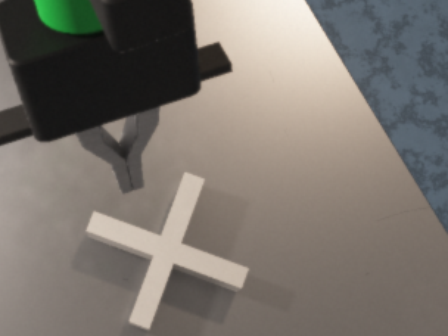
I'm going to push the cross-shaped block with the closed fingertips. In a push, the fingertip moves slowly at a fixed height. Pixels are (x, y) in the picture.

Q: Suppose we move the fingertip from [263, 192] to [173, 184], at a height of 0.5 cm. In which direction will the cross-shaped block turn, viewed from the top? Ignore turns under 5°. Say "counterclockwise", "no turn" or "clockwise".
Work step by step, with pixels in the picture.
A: In the picture, it goes mostly left.
The center of mass is at [166, 252].
The push's line passes above the center of mass.
Pushing left, above the center of mass, turns it counterclockwise.
Answer: counterclockwise
